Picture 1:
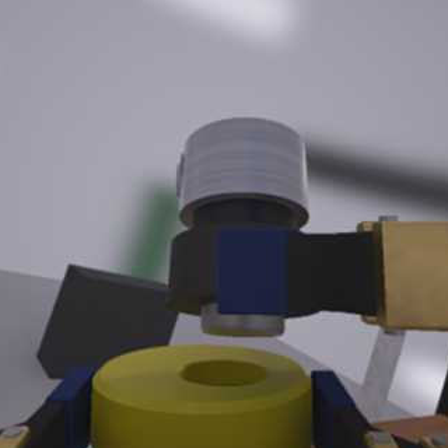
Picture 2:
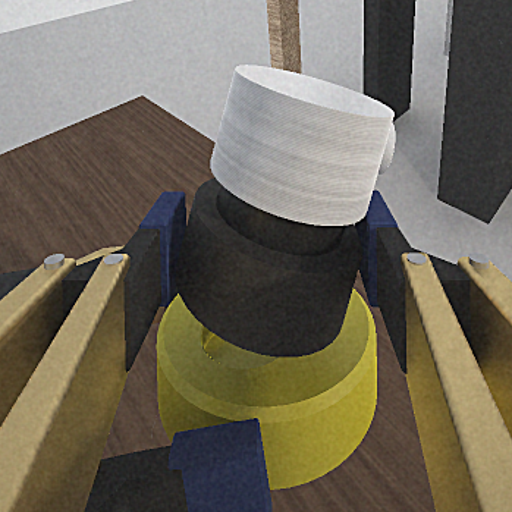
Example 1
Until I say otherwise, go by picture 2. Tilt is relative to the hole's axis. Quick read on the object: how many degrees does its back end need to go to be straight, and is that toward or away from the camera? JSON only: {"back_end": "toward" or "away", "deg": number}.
{"back_end": "away", "deg": 2}

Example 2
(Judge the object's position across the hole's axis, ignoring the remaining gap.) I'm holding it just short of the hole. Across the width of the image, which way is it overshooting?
To the right.

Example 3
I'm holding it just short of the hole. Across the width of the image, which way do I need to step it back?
To the left.

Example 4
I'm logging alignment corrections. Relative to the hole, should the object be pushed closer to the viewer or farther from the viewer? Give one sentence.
It should be pushed farther from the viewer.

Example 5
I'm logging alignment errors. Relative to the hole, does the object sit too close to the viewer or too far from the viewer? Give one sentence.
It sits too close to the viewer.

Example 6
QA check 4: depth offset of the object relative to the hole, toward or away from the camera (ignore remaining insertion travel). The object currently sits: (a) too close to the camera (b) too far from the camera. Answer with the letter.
a

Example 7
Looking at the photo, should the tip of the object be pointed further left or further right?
It should be pointed further right.

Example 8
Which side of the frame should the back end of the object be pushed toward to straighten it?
Left
